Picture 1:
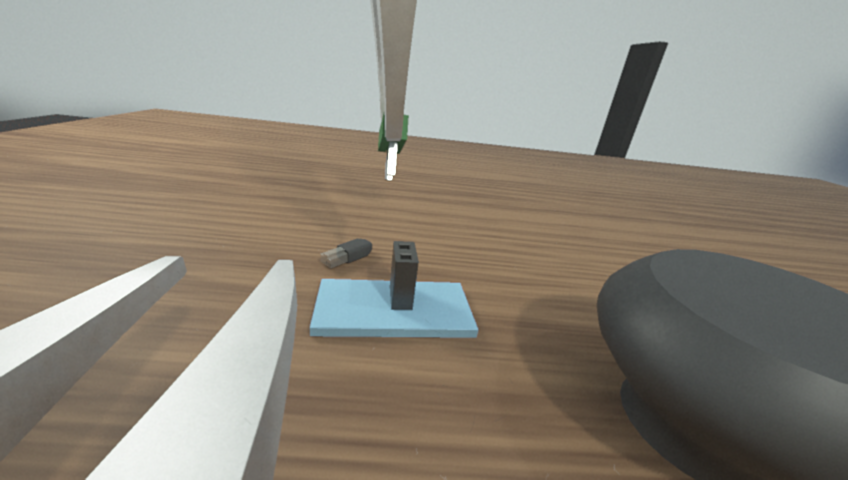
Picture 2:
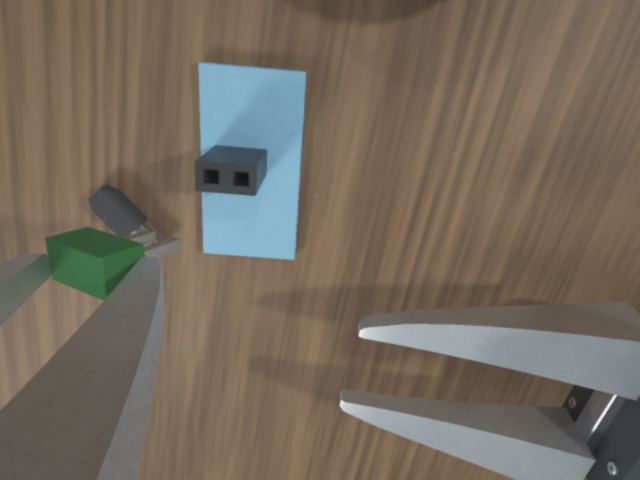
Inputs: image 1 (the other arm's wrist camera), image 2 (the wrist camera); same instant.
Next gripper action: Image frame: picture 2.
Tilt the held object's back end 30° right and 4° down in the image, pivoting on its tip. Roll it 3° clockwise, as seen from its back end. Shift the held object 13.0 mm right and 10.3 mm up in the image. Then guide it straight in.
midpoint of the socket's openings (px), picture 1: (405, 251)
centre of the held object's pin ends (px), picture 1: (389, 177)
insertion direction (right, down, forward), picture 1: [-0.10, 0.89, 0.45]
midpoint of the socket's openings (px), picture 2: (225, 178)
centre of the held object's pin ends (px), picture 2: (164, 239)
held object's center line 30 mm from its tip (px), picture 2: (77, 268)
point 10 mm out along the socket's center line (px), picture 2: (220, 185)
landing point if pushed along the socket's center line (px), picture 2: (196, 203)
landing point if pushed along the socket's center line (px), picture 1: (384, 240)
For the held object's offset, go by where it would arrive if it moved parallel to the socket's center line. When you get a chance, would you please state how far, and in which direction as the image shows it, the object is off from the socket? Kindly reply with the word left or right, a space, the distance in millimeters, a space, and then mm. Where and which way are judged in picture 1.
left 12.4 mm
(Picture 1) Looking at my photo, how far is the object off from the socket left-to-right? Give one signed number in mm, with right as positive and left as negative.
-12.4 mm
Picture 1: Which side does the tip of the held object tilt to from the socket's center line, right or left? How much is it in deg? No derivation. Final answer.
right, 1°
